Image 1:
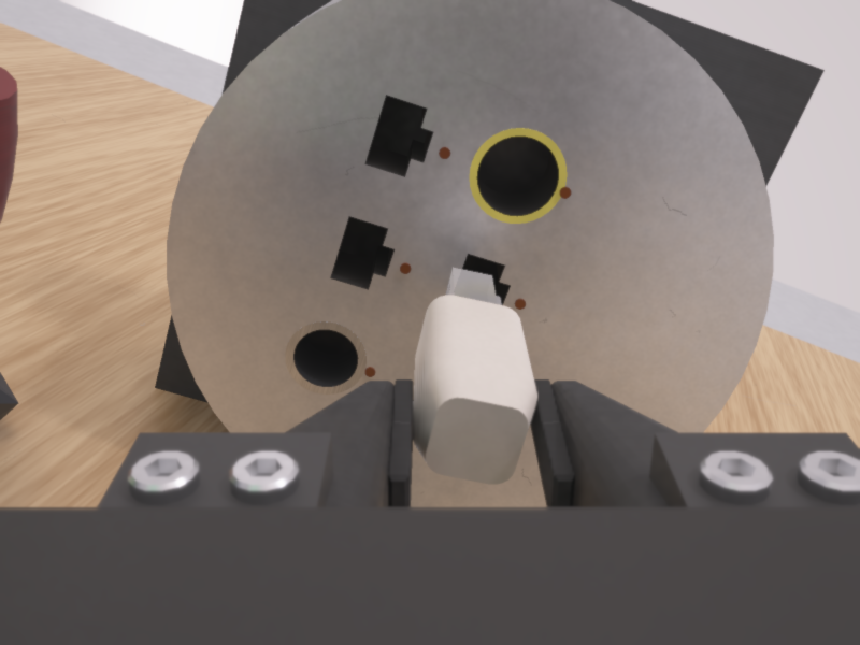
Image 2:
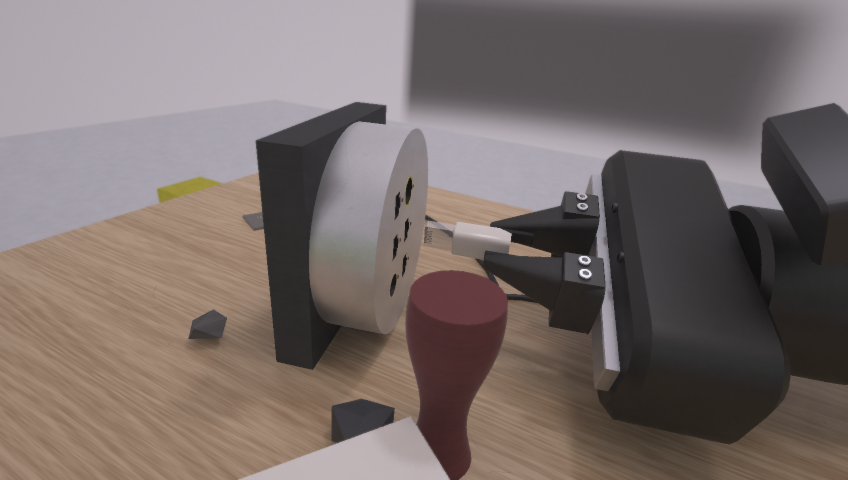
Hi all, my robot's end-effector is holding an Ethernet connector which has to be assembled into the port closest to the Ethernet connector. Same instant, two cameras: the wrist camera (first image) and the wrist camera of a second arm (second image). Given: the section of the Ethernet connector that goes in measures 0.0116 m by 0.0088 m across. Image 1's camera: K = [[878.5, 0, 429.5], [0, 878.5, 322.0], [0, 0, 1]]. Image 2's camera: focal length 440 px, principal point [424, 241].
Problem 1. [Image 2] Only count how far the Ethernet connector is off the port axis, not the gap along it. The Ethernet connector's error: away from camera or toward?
Toward the camera.
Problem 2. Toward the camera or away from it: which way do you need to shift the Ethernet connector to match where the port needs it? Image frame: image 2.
Away
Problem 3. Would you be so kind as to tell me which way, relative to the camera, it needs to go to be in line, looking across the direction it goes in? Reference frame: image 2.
Away from the camera
